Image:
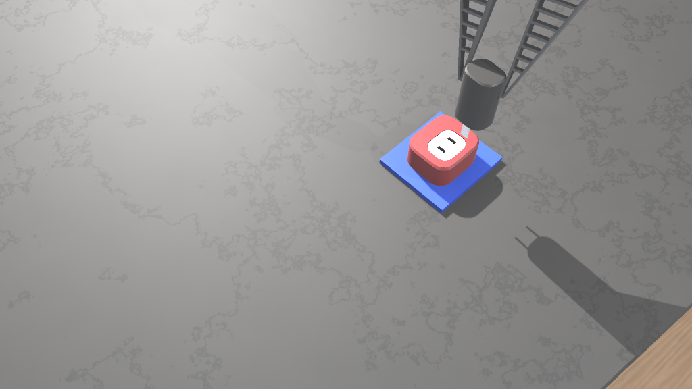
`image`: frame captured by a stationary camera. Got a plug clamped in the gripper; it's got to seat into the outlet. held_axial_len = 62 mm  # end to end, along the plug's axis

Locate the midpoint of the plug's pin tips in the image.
(469, 132)

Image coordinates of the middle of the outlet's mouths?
(446, 144)

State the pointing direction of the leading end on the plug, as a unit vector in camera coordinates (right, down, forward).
[-0.03, 0.61, 0.79]

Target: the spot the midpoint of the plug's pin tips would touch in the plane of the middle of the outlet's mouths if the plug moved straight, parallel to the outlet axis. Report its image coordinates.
(464, 153)

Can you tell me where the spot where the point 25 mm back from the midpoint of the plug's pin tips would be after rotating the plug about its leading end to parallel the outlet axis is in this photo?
(475, 110)

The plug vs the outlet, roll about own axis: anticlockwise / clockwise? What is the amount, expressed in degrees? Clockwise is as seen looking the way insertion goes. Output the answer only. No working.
clockwise, 5°

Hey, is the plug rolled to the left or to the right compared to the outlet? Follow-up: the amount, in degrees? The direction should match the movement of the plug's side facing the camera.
left, 5°

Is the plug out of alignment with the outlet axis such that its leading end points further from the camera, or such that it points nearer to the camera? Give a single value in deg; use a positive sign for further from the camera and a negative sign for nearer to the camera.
-4

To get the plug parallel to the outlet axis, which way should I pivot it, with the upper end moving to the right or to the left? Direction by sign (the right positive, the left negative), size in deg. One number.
-1

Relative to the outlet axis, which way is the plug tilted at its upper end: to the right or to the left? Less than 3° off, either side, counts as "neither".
neither

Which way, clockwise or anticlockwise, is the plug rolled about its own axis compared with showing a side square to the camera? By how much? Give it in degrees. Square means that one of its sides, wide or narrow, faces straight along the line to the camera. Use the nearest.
clockwise, 34°

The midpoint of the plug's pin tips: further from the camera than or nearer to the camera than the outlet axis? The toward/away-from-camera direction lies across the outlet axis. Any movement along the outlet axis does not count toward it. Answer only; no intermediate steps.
nearer

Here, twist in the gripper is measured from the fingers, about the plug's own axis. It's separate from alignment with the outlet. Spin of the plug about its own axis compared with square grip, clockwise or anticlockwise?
clockwise
